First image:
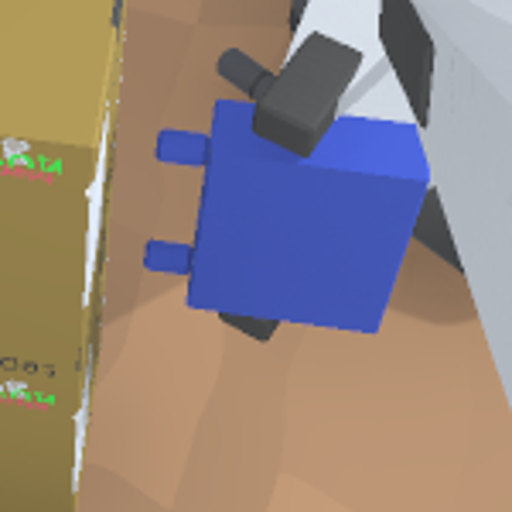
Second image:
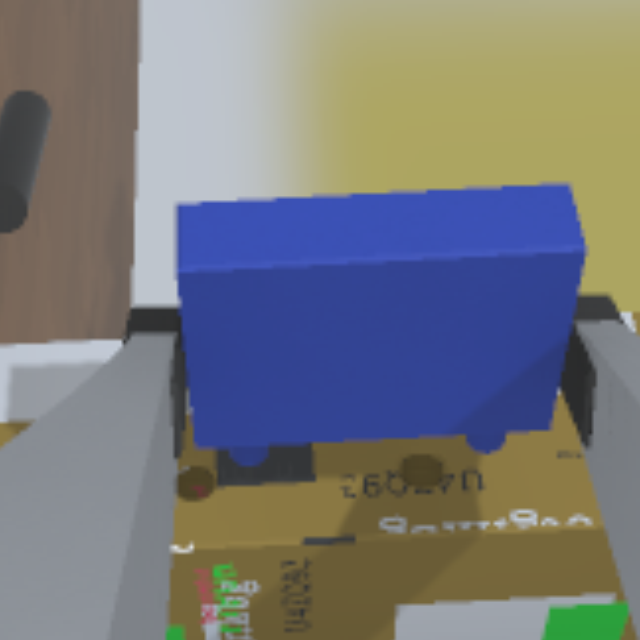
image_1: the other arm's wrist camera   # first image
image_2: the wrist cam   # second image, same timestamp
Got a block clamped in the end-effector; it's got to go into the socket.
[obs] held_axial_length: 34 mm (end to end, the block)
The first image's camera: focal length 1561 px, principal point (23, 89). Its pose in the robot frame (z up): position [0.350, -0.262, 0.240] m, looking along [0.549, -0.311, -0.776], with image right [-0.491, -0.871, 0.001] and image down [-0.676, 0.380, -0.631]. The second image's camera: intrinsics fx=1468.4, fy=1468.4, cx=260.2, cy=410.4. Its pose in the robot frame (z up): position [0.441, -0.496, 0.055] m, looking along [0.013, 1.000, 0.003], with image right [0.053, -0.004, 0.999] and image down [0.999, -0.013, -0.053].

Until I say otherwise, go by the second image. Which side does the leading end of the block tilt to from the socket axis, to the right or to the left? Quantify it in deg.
0°
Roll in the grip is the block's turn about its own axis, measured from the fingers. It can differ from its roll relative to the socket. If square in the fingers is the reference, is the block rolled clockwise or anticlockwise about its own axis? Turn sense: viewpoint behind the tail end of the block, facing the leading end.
Anticlockwise
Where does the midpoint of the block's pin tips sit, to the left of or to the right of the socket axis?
Right
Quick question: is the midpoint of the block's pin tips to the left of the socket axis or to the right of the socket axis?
Right
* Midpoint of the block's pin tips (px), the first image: (150, 201)
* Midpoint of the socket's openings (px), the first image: (105, 228)
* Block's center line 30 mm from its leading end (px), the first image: (374, 232)
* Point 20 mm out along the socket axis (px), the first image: (249, 247)
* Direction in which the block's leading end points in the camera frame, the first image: [-0.99, -0.13, 0.10]
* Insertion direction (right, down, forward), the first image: [-0.99, -0.13, 0.10]
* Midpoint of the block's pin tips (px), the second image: (367, 446)
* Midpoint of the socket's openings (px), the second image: (307, 474)
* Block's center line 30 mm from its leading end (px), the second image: (375, 253)
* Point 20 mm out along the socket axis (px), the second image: (306, 359)
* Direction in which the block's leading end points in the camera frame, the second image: [0.03, 0.62, 0.79]
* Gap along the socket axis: 5.8 mm
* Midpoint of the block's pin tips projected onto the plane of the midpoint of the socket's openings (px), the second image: (365, 477)
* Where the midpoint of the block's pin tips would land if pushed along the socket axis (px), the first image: (108, 196)
